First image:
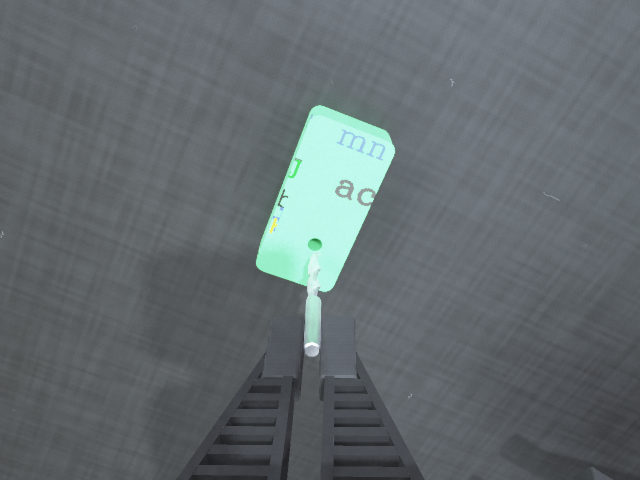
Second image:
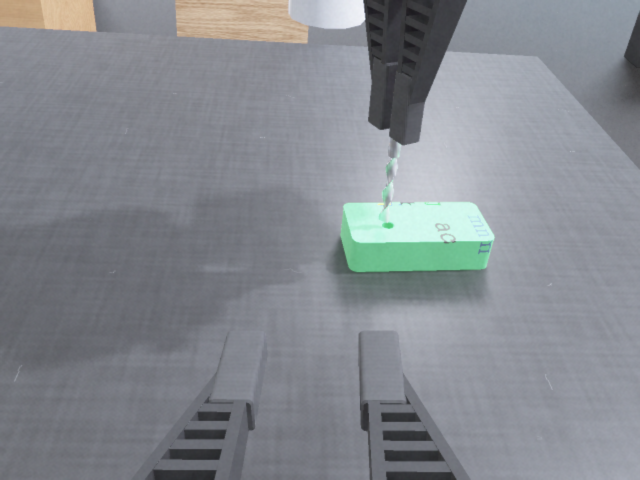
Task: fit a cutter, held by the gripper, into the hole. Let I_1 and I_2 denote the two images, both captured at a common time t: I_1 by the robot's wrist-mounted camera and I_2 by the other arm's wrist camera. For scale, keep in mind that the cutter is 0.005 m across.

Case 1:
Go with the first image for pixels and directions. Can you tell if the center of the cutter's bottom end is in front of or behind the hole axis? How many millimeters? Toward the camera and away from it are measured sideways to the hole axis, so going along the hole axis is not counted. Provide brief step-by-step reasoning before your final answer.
The first image: leading end at (315, 256), hole at (314, 245)
The second image: leading end at (383, 220), hole at (387, 225)
Let g be the gap along the axis, d the offset away from the first image's camera, and s the offset to the right in the first image
s ≈ 0.2 mm
In the first image it looks 4.1 mm out along the axis: 0.44 g + 0.9 d = 4.1
In the second image it looks 1.8 mm out along the axis: 0.84 g - 0.32 d - 0.44 s = 1.8
Solving: g = 3.4 mm, d = 2.9 mm
=> behind, 2.9 mm
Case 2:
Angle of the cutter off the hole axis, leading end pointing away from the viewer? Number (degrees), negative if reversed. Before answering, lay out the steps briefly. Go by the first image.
Leading end at (315, 256)
50 mm back along its center line: (312, 333)
If it were straight, that would be at (312, 333)
The difference has a component of 0.0 px away from the viewer
At about 2.81 px/mm, that's 0.0 / 2.81 = 0.0 mm
Its tail end leans asin(0.0 / 50) = 0° that way
=> 0
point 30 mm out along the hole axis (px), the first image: (313, 285)
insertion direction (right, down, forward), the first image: [0.01, -0.43, 0.90]
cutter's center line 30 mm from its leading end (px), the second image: (392, 160)
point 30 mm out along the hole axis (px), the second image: (397, 166)
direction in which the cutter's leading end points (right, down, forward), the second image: [-0.07, 0.81, 0.58]
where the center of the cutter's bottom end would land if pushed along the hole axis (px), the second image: (382, 226)
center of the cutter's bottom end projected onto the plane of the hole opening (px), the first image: (315, 252)
